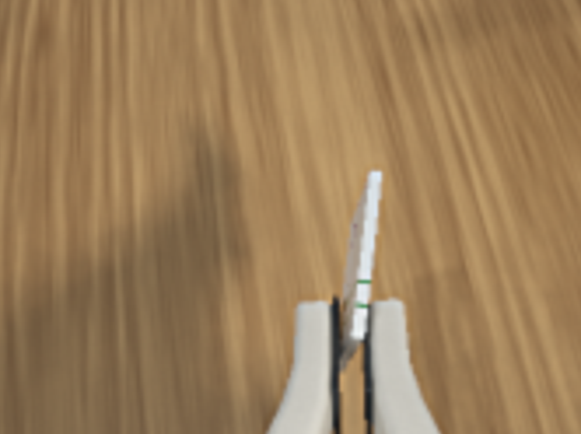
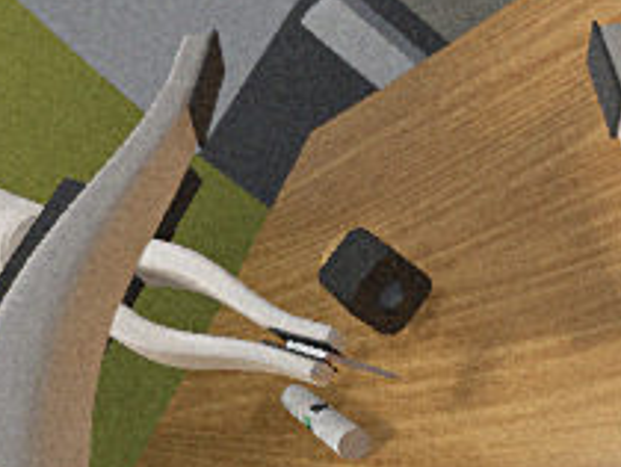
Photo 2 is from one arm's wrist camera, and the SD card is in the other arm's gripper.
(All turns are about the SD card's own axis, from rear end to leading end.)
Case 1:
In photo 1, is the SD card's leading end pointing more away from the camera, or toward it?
away
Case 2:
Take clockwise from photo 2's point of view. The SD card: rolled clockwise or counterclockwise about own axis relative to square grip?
counterclockwise
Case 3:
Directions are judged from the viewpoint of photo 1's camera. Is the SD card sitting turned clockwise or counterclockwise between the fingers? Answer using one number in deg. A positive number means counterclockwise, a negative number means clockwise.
-9.1
